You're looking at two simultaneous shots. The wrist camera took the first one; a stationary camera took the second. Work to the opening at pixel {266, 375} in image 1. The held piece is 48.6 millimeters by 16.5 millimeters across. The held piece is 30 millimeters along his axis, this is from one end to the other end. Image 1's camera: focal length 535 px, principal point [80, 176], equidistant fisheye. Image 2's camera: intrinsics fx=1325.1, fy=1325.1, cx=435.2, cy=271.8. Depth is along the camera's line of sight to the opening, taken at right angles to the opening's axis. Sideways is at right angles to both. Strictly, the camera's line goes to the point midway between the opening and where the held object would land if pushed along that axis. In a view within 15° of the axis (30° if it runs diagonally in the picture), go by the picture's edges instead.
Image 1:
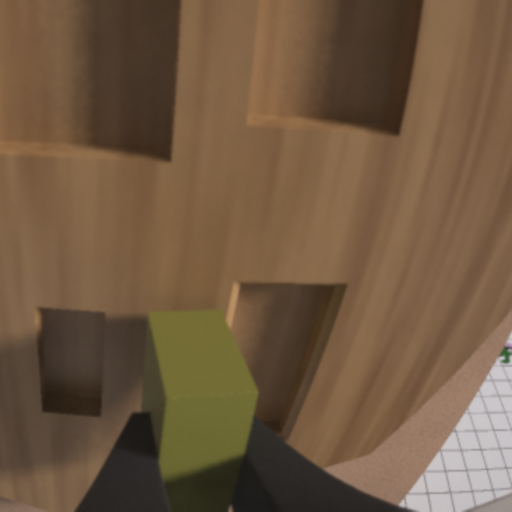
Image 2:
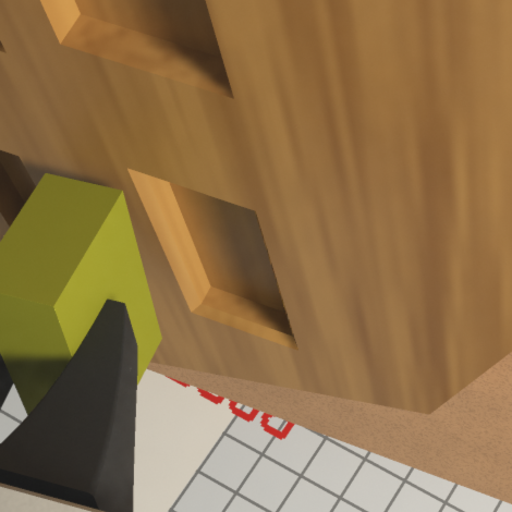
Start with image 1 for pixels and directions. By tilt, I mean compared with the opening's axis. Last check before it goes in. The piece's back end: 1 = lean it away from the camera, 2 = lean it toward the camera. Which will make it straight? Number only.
1
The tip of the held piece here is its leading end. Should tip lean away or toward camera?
toward
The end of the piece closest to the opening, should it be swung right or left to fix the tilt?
It should be swung right.
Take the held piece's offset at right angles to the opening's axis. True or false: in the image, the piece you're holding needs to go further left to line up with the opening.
False
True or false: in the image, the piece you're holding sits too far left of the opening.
True
